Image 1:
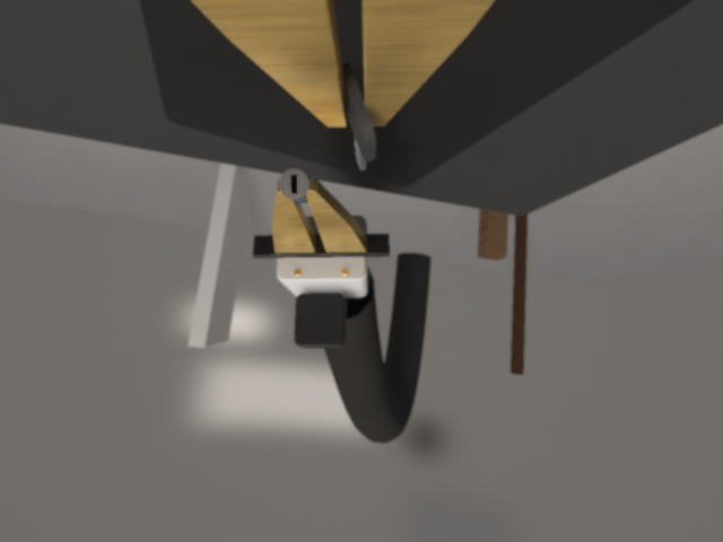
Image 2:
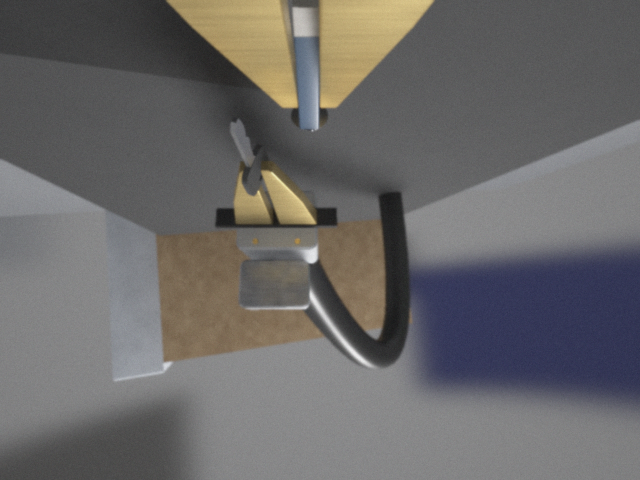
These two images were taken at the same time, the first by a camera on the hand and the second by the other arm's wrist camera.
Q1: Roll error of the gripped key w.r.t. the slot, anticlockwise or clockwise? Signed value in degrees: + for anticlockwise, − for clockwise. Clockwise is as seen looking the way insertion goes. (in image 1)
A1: +19.8
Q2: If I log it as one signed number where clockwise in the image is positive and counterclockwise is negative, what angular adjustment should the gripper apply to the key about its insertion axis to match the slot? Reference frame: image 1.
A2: 19.8°
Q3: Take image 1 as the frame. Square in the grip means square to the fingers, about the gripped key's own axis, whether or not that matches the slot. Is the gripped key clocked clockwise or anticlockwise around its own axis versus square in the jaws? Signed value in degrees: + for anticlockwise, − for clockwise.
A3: +19.8
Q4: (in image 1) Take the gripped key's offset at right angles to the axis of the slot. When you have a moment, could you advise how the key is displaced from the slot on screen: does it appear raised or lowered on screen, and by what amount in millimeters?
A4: Raised, 7.5 mm
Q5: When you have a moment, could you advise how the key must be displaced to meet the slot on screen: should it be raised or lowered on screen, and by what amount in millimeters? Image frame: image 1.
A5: Lowered, 7.5 mm
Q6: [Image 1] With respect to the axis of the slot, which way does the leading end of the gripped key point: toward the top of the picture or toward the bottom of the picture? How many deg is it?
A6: 7.6° down
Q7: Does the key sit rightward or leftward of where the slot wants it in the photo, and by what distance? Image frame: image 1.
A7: Rightward, 30.9 mm
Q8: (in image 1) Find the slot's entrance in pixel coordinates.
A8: (294, 184)
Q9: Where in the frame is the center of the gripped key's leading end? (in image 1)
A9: (360, 163)
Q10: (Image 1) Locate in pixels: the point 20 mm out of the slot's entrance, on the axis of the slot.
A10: (284, 178)
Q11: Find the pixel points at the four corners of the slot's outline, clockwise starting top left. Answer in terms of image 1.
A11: (290, 174), (296, 174), (297, 193), (291, 193)
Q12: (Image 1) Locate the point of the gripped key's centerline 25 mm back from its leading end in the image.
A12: (359, 141)
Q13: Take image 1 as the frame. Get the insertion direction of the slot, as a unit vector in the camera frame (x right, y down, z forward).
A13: [0.01, -0.12, 0.99]
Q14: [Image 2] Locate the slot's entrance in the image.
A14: (309, 115)
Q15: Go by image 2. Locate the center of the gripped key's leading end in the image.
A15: (234, 119)
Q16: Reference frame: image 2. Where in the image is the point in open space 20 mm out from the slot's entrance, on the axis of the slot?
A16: (310, 149)
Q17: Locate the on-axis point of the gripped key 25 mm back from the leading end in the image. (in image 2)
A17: (247, 151)
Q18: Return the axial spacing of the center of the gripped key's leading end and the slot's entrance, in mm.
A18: 10.3
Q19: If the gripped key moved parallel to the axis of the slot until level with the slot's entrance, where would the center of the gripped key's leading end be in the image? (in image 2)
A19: (228, 100)
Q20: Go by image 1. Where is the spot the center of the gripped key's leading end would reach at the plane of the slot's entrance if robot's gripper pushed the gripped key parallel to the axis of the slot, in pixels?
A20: (360, 167)
